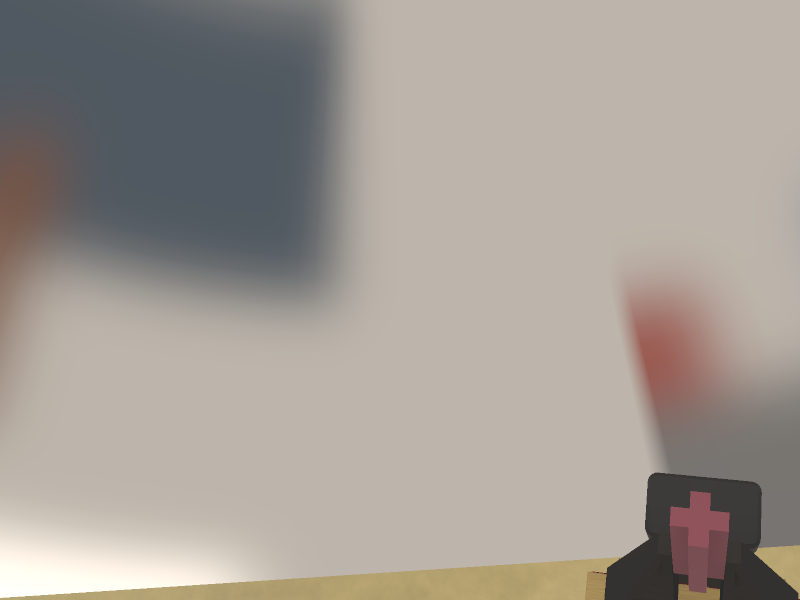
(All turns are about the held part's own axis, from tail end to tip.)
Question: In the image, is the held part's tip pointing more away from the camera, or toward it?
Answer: Toward
